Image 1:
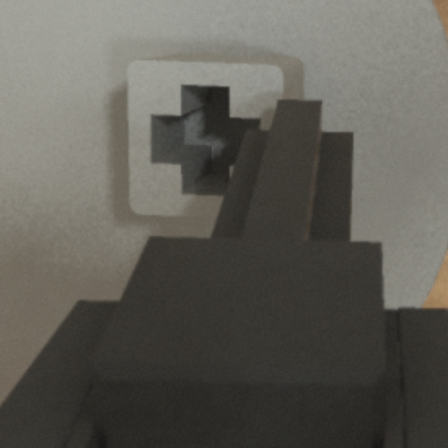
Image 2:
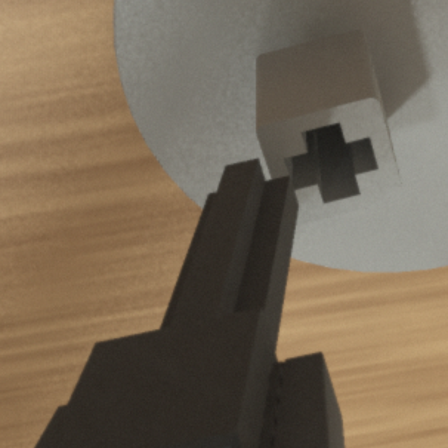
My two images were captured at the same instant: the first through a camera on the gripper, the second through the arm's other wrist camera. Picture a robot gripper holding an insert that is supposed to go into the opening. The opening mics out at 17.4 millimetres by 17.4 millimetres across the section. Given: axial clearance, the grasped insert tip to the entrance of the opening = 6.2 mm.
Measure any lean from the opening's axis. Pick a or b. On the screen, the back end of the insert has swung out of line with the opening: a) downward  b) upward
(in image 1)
a
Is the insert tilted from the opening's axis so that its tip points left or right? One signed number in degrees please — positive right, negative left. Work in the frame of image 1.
-3
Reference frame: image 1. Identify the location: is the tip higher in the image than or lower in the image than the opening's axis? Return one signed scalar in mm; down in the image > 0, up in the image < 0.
1
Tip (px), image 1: (300, 151)
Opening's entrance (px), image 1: (205, 141)
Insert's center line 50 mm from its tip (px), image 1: (276, 288)
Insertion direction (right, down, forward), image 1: [0.04, -0.23, 0.97]
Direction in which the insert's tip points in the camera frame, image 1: [-0.01, -0.41, 0.91]
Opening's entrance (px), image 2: (331, 164)
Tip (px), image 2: (253, 199)
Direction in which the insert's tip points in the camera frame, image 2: [0.00, -0.36, 0.93]
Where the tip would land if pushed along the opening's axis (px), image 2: (253, 182)
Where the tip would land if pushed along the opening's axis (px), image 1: (304, 147)
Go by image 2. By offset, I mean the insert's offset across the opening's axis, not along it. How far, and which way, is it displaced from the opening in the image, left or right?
15 mm left
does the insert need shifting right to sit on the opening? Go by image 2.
yes
